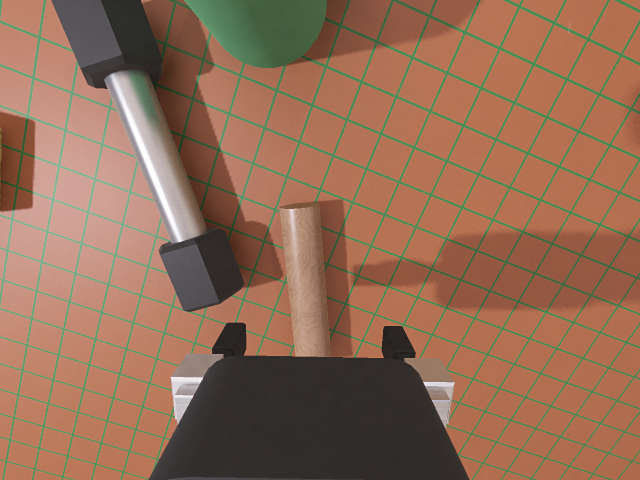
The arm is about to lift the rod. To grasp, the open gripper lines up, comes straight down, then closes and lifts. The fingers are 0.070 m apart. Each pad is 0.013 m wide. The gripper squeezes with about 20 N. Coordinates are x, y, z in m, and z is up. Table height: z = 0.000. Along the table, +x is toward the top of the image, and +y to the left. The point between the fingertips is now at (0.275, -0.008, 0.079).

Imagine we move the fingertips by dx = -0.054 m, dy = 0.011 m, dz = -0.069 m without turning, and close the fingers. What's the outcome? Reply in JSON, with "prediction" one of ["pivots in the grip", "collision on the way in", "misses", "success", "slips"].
{"prediction": "success"}

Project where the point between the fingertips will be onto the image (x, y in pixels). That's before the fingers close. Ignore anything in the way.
(301, 351)
